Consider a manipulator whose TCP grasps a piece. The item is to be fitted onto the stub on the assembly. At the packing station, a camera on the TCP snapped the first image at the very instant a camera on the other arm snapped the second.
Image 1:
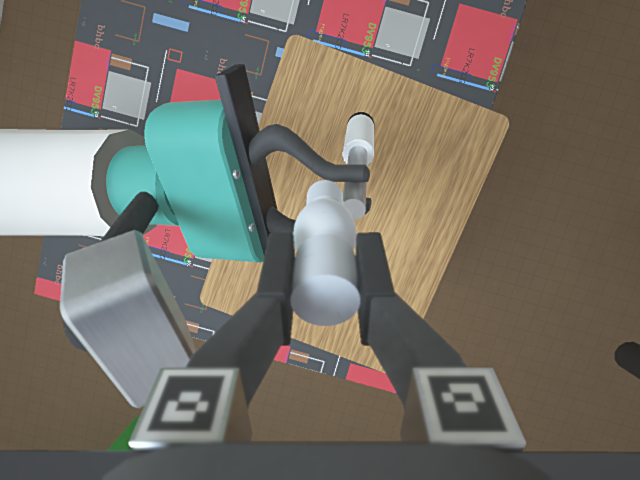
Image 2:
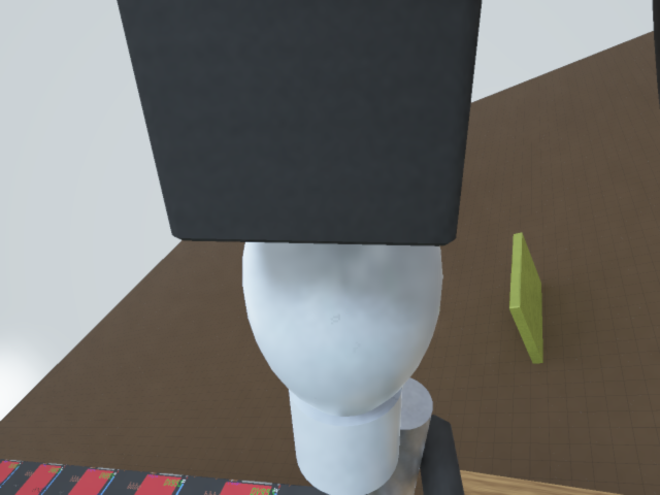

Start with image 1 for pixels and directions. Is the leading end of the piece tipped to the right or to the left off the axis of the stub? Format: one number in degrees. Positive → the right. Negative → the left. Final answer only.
-6
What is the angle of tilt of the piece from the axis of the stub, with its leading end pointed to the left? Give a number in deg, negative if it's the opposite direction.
6
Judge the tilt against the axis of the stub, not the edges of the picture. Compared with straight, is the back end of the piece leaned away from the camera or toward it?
Toward the camera
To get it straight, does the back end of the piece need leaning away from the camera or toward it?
Away from the camera
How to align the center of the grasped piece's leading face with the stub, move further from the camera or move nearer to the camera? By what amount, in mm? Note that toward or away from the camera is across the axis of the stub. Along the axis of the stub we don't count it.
further, 7.8 mm
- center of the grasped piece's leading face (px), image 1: (324, 196)
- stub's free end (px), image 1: (353, 209)
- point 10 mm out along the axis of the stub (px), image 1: (352, 220)
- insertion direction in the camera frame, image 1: [0.12, -0.60, 0.79]
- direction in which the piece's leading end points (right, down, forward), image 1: [0.01, -0.56, 0.83]
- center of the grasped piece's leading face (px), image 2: (347, 448)
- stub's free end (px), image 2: (400, 401)
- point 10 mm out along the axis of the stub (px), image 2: (405, 367)
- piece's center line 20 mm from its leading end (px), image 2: (344, 357)
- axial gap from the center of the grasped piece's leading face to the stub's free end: 4.5 mm
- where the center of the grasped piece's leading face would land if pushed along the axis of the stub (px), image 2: (346, 463)
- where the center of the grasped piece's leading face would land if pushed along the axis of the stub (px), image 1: (325, 191)
